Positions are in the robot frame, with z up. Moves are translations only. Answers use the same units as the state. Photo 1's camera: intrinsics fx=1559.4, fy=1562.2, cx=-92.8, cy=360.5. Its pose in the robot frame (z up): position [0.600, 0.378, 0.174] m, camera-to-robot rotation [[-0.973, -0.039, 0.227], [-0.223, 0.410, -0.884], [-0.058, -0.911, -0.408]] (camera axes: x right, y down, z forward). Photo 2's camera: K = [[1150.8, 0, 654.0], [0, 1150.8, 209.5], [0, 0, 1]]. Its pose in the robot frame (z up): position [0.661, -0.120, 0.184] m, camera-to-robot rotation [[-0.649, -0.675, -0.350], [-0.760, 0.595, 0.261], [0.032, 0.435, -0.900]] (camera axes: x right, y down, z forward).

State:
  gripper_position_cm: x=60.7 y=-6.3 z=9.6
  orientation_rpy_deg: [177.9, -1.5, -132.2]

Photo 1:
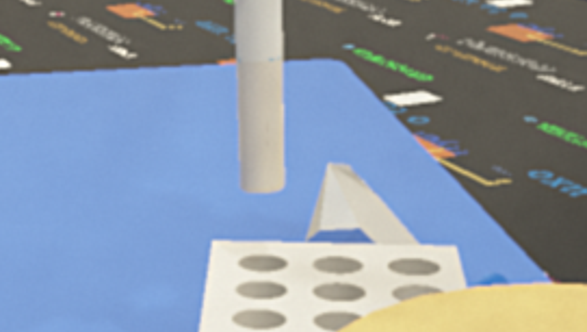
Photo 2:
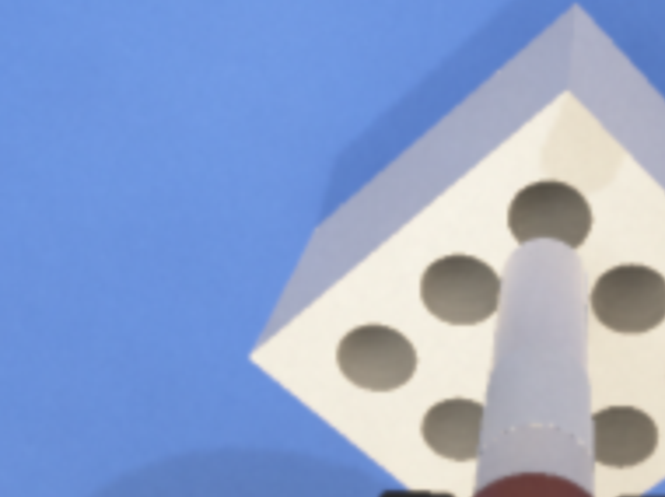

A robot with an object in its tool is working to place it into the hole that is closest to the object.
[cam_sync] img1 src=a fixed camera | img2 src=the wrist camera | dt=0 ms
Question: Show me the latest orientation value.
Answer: [177.9, -1.5, -132.2]
